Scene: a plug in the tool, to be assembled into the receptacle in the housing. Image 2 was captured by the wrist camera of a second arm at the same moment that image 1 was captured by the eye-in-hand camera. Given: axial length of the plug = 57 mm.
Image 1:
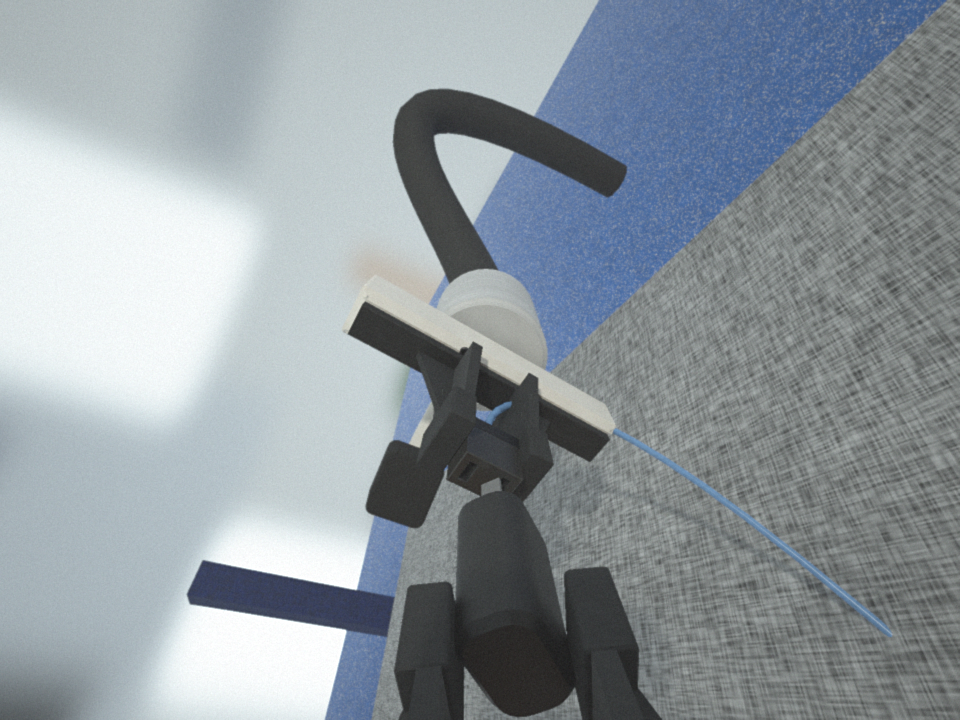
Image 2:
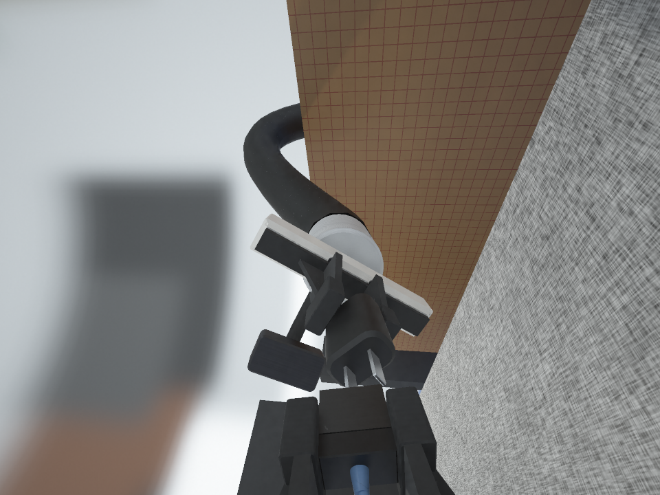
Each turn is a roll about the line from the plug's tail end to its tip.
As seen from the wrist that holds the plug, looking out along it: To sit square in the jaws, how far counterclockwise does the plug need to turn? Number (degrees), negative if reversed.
-20
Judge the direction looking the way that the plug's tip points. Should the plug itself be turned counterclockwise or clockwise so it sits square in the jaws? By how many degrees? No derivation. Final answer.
20° clockwise
